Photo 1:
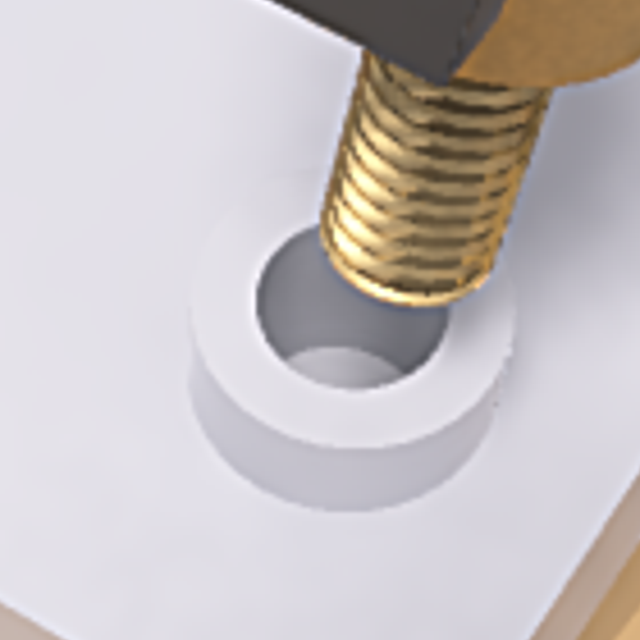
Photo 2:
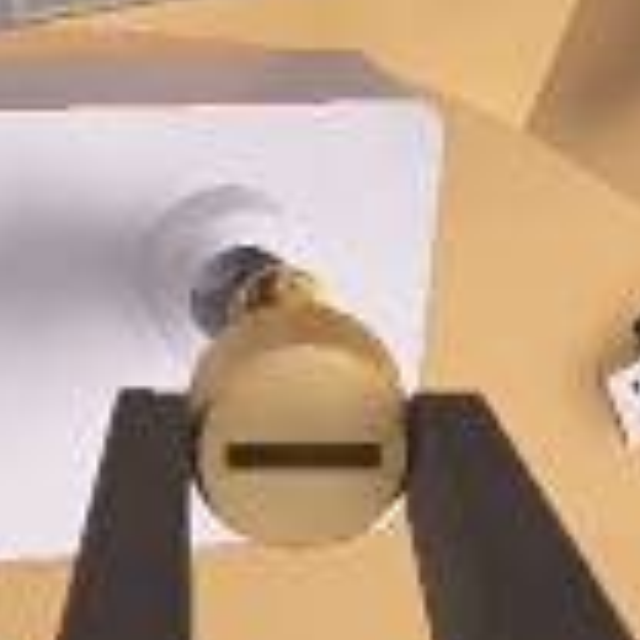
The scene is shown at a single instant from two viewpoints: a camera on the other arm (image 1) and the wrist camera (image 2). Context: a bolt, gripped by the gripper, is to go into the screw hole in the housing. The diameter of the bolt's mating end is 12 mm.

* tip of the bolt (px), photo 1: (406, 241)
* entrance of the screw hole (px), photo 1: (353, 303)
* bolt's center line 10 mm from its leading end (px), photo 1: (439, 131)
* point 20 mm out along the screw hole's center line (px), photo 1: (375, 138)
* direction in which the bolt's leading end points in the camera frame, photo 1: [-0.15, 0.50, 0.85]
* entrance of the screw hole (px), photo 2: (242, 296)
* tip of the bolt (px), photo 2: (281, 309)
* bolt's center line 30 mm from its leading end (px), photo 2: (298, 425)
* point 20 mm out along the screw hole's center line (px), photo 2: (288, 365)
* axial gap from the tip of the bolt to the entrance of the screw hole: 0.013 m
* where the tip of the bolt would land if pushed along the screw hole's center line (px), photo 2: (252, 269)
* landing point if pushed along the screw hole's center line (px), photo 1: (390, 340)
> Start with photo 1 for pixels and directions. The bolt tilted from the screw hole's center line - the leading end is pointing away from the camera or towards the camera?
towards
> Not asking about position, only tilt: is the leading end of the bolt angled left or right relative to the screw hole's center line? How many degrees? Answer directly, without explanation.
left, 6°
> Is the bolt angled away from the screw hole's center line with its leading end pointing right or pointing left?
left
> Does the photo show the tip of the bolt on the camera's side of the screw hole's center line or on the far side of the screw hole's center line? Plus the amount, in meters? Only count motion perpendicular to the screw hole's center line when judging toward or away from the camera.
camera's side, 0.002 m
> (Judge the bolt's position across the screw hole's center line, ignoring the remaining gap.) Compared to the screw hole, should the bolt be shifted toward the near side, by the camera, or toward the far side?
Toward the far side, 2 mm.
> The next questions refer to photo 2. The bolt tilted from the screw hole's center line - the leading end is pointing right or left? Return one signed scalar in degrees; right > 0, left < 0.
13
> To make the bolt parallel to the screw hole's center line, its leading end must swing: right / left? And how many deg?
left, 13°
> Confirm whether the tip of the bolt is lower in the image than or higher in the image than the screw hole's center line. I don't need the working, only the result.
higher
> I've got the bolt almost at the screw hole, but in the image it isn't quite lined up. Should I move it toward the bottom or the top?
bottom
